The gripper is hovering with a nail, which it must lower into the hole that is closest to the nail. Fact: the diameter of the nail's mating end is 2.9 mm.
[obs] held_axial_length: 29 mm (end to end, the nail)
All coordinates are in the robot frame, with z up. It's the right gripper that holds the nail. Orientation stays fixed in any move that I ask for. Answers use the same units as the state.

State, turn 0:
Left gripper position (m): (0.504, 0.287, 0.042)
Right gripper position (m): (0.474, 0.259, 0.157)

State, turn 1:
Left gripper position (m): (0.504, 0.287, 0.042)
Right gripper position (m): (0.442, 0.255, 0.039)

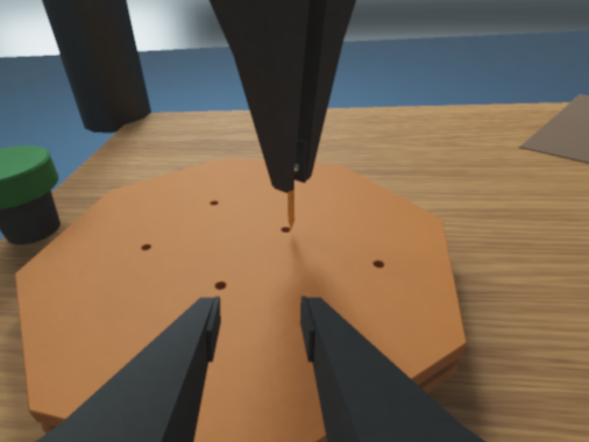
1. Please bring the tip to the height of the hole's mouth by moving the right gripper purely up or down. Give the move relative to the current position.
(0.000, 0.000, -0.002)
